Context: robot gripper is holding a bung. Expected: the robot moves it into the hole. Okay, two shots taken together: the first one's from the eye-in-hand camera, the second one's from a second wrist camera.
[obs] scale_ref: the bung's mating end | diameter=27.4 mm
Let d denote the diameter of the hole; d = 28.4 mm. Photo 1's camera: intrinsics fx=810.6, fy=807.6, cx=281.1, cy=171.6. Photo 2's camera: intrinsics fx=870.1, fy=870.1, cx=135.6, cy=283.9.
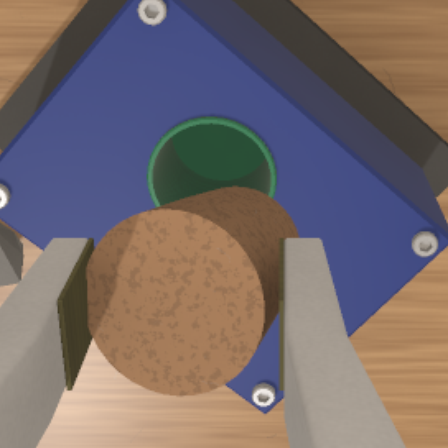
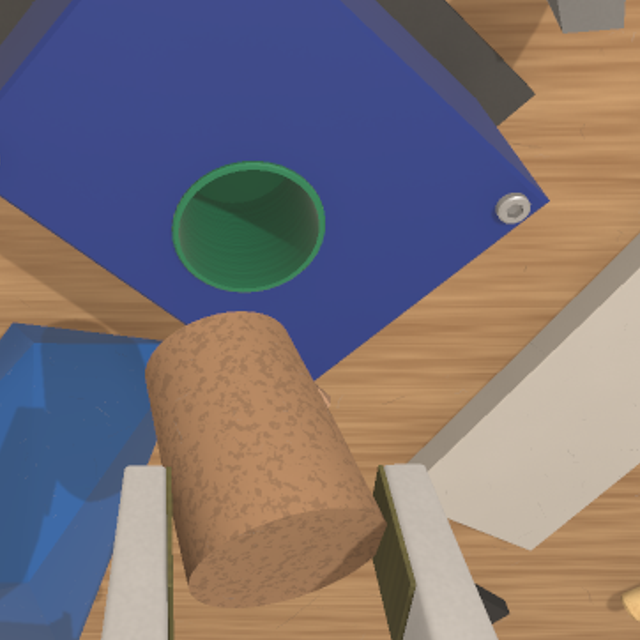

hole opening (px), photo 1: (211, 180)
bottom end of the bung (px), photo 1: (238, 249)
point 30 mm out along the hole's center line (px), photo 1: (199, 233)
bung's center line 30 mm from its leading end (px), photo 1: (184, 293)
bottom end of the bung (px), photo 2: (217, 361)
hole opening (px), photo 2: (248, 231)
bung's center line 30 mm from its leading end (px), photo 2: (275, 523)
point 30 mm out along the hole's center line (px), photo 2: (262, 323)
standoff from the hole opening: 39 mm
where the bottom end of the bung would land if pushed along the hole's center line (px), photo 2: (207, 235)
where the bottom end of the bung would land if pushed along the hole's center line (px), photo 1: (246, 177)
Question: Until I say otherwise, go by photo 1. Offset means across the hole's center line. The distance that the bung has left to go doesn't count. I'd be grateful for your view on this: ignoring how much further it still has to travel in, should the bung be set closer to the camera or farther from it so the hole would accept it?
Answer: farther
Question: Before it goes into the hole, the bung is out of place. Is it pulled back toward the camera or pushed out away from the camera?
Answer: Pulled back
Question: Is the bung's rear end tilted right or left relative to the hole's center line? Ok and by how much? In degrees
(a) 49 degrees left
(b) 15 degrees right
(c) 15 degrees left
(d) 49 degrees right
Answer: c
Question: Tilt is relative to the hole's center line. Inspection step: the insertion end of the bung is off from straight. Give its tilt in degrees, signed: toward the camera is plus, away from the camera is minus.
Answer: -10°
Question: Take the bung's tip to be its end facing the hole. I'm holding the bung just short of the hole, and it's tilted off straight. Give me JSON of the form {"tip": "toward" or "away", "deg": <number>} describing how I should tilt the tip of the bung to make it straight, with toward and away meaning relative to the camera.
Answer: {"tip": "toward", "deg": 10}
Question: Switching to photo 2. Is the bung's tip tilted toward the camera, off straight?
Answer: Yes.
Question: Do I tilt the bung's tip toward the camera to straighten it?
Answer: No.
